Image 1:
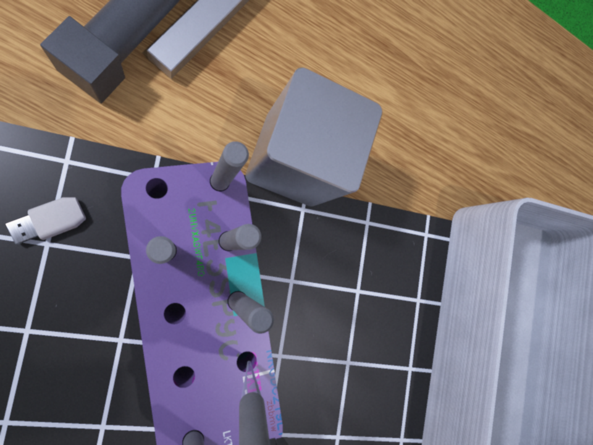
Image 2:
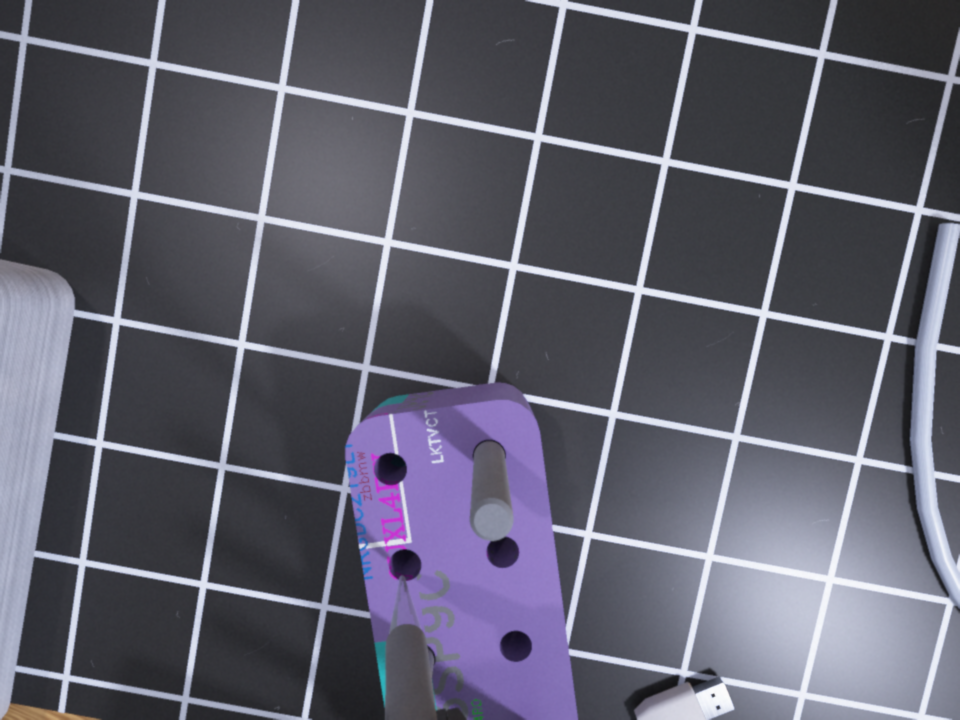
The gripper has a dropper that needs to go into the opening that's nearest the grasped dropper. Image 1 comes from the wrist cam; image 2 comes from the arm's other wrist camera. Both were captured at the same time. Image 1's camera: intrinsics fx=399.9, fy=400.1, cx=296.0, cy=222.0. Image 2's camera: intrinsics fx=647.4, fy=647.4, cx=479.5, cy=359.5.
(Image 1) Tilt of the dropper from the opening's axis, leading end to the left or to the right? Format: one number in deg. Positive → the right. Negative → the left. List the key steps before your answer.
Leading end at [249, 362]
50 mm back along its center line: [252, 409]
If it were straight, that would be at [271, 397]
The difference has a component of 19.1 px to the left
At about 2.64 px/mm, that's 19.1 / 2.64 = 7.2 mm
Its back end leans asin(7.2 / 50) = 8° that way, so its leading end points to the right
So: +8
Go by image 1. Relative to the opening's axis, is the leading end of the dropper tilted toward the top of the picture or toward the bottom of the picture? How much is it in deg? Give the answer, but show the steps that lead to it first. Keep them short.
Leading end at [249, 362]
50 mm back along its center line: [252, 409]
If it were straight, that would be at [271, 397]
The difference has a component of 10.8 px toward the bottom of the picture
At about 2.76 px/mm, that's 10.8 / 2.76 = 3.9 mm
Its back end leans asin(3.9 / 50) = 4° that way, so its leading end points toward the top of the picture
So: Up, 4°
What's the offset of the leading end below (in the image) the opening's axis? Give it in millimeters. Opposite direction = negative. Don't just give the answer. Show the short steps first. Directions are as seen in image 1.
Leading end at [249, 362], opening at [246, 361]
Gap along the axis ≈ 7.0 mm
Pushed straight in, it lands at [246, 359]
Its miss has a component of 2.7 px toward the top of the picture
Scale that way ≈ 2.0 px/mm
Offset = 2.7 / 2.0 = 1.4 mm
So: -1.4
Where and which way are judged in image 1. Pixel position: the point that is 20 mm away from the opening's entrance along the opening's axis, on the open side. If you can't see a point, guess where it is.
[253, 373]
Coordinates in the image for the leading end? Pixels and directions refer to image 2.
[402, 578]
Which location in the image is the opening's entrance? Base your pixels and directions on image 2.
[405, 565]
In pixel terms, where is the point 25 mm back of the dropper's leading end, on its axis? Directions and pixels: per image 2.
[404, 610]
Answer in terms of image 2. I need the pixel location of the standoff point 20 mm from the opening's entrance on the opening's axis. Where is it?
[396, 592]
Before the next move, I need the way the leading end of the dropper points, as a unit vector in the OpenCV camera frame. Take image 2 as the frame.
[-0.14, -0.01, 0.99]
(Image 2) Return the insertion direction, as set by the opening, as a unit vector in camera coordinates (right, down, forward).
[0.01, -0.08, 1.00]
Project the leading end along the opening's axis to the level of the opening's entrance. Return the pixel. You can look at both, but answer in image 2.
[404, 569]
